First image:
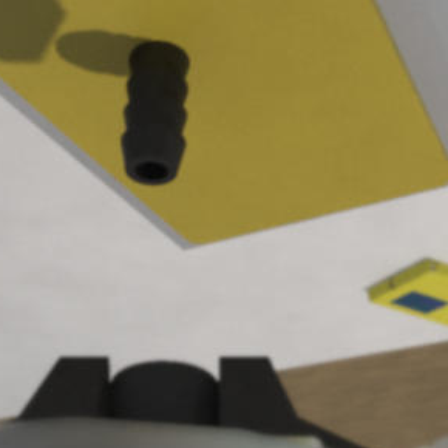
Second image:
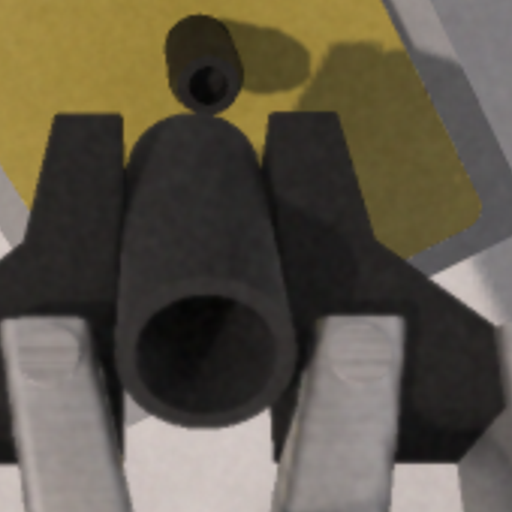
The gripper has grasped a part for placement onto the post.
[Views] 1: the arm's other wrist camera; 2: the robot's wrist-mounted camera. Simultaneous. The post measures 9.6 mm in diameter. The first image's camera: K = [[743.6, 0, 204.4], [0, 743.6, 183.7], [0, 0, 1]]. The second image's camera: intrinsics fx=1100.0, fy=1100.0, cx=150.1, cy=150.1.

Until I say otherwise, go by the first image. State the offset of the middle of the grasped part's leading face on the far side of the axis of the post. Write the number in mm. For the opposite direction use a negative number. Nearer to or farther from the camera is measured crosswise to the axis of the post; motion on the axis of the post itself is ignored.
-0.8

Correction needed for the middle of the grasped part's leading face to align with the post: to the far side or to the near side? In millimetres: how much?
Far side, 0.8 mm

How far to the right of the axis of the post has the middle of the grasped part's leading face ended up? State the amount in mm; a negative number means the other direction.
3.4

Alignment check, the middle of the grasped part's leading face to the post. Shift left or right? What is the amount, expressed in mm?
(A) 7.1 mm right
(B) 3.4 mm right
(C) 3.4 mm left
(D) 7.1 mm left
C

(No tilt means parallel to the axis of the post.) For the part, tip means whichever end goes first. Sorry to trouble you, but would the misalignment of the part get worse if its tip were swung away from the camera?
Yes

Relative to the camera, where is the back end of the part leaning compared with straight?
Toward the camera
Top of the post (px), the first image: (151, 171)
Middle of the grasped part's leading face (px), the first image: (164, 382)
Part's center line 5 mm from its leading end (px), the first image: (163, 424)
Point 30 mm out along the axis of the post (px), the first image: (136, 380)
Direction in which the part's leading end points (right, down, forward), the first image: [0.00, -0.78, 0.62]
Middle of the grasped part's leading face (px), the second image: (192, 172)
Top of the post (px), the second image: (208, 86)
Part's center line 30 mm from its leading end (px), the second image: (205, 353)
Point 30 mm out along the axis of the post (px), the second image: (228, 166)
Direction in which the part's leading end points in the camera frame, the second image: [0.01, -0.40, 0.92]
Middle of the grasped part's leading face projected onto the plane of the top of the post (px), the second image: (179, 90)
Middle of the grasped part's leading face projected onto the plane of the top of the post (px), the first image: (175, 169)

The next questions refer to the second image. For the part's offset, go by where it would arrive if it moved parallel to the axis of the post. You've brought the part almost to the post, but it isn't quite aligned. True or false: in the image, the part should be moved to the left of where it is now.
False

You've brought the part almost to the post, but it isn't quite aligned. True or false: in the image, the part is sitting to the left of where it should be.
True
